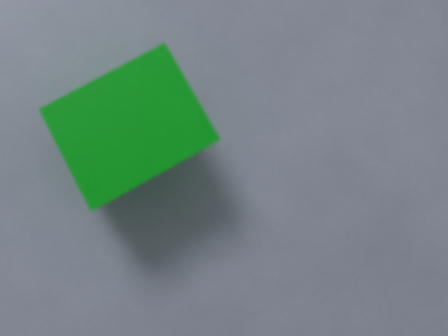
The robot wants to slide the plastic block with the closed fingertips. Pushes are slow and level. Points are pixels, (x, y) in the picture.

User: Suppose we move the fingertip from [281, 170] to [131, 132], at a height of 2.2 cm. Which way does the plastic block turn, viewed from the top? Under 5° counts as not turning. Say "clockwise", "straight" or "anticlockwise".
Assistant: anticlockwise
